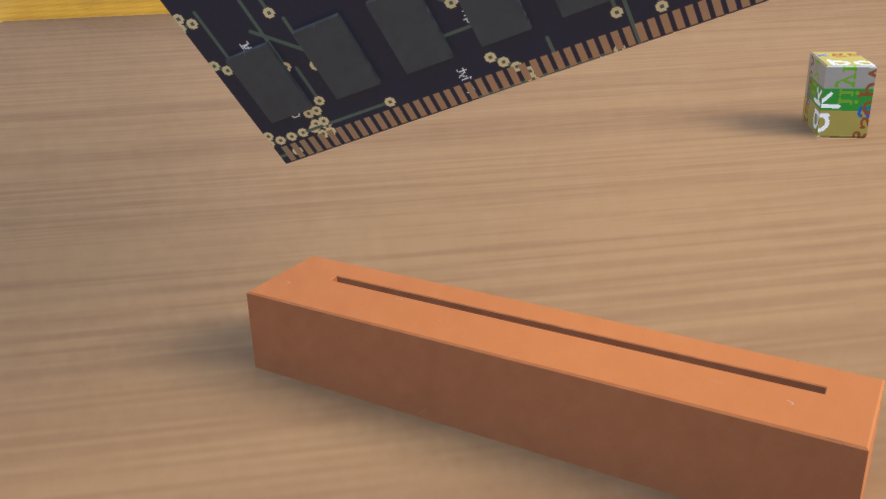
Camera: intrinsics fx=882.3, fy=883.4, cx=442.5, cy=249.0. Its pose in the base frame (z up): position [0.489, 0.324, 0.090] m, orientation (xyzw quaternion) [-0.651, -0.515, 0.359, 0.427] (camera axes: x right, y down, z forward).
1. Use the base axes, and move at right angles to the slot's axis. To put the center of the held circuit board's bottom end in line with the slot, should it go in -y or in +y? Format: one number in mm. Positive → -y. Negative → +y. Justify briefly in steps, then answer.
Move right ≈ 6.1 mm, along [0.30, 0.95, 0.00]
Move away from the camera ≈ -9.3 mm, along [-0.95, 0.30, 0.00]
y: 6.1 × 0.95 + -9.3 × 0.3 = 3.0 mm
Answer: -3.0
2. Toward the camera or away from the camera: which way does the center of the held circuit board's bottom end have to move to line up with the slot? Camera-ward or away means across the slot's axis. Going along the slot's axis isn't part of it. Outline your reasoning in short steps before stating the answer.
Lower end at [512, 85], slot at [544, 326]
Gap along the axis ≈ 41.3 mm
Pushed straight in, it lands at [511, 302]
Its miss has a component of 22.6 px away from the camera
Scale that way ≈ 2.42 px/mm
Offset = 22.6 / 2.42 = 9.3 mm
Answer: Toward
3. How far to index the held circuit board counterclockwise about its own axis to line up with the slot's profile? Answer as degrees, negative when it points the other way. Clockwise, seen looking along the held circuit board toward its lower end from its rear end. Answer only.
-19
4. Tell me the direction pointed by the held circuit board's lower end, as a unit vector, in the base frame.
[-0.23, 0.48, -0.85]
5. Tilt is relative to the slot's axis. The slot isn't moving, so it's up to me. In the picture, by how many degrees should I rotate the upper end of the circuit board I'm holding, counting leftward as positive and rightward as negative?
-23°
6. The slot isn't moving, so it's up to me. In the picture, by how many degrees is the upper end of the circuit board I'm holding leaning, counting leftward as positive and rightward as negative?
23°
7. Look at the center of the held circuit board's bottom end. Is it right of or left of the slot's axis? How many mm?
6.1 mm left
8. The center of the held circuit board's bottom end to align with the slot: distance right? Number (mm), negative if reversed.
6.1
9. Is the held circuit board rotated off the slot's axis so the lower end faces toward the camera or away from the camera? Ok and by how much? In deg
23° away
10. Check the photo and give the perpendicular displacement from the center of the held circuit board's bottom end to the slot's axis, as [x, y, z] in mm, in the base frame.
[10.7, 3.0, 0.0]
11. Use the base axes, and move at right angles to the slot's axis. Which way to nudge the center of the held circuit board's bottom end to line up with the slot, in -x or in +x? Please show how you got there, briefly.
Move right ≈ 6.1 mm, along [0.30, 0.95, 0.00]
Move away from the camera ≈ -9.3 mm, along [-0.95, 0.30, 0.00]
x: 6.1 × 0.3 + -9.3 × -0.95 = 10.7 mm
Answer: +x
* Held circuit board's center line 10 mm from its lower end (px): [488, 38]
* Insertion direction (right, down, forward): [0.03, 0.93, 0.38]
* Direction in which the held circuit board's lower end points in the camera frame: [0.44, 0.65, 0.62]
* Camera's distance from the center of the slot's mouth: 16.0 cm
